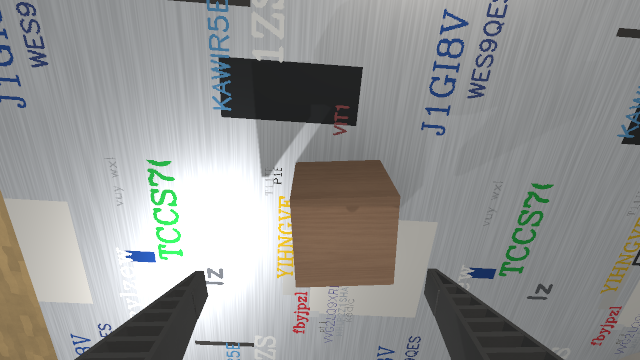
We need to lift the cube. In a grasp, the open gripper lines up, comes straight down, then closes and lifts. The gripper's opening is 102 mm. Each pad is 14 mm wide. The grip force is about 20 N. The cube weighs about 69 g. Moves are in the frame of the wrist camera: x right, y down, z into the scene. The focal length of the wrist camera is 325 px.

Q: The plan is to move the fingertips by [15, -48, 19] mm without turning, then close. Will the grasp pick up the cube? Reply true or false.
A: true

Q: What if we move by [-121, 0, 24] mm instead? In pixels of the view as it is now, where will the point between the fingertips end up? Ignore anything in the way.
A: [93, 268]

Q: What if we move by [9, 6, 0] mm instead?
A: [336, 295]
